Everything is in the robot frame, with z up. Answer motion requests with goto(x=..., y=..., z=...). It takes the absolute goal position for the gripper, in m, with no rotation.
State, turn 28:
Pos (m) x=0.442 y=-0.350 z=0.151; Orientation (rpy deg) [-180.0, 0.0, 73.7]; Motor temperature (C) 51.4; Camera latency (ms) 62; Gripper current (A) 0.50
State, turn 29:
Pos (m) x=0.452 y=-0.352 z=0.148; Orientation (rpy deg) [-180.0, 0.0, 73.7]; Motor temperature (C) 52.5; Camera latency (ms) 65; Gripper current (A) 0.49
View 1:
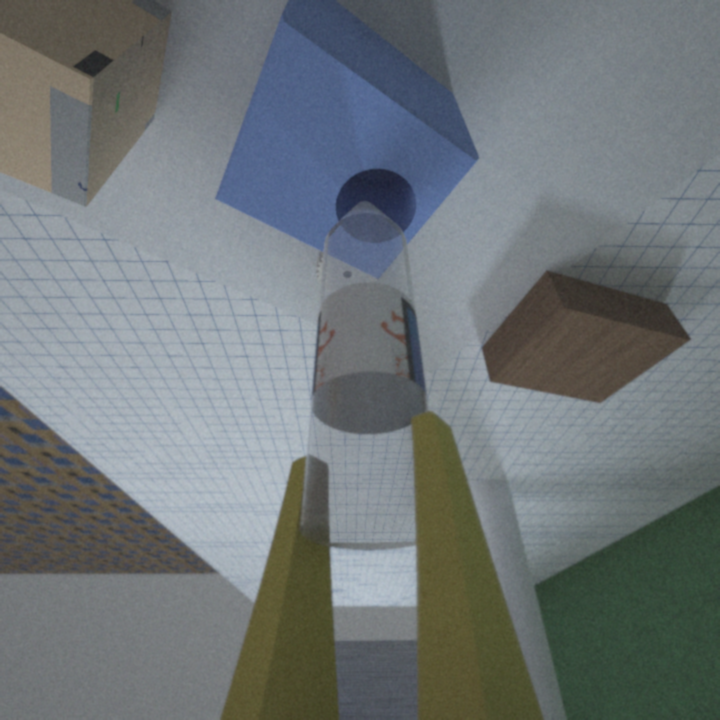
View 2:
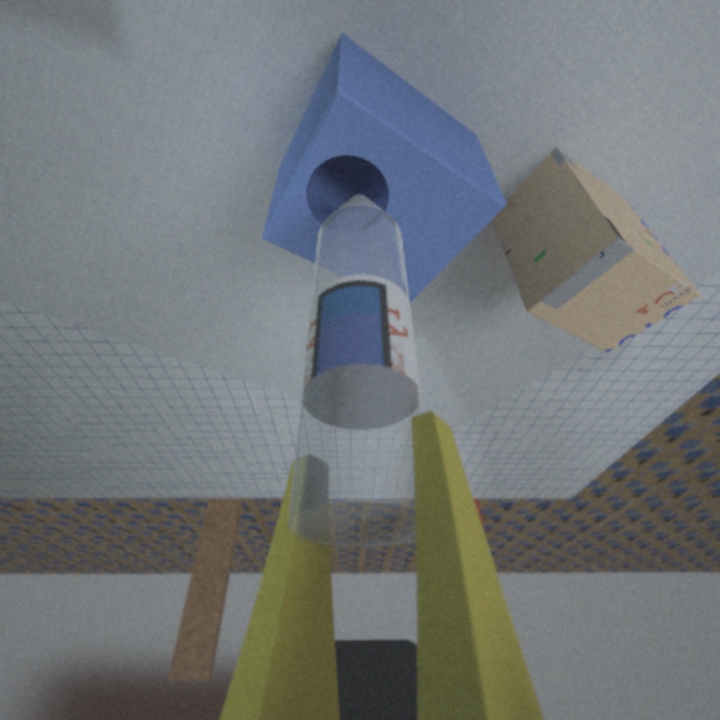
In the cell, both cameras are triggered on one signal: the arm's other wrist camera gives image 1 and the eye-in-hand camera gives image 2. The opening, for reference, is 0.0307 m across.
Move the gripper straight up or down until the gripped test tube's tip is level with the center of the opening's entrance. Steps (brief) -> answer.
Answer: Now at x=0.452 y=-0.352 z=0.148
Move by x=0.000 y=0.000 z=-0.003
x: 0.452 + 0.000 = 0.452
y: -0.352 + 0.000 = -0.352
z: 0.148 - 0.003 = 0.145
Answer: goto(x=0.452, y=-0.352, z=0.145)
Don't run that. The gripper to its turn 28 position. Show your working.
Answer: Now at x=0.452 y=-0.352 z=0.148
Move by x=-0.010 y=0.002 z=0.003
x: 0.452 - 0.010 = 0.442
y: -0.352 + 0.002 = -0.350
z: 0.148 + 0.003 = 0.151
Answer: goto(x=0.442, y=-0.350, z=0.151)
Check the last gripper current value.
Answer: 0.49 A
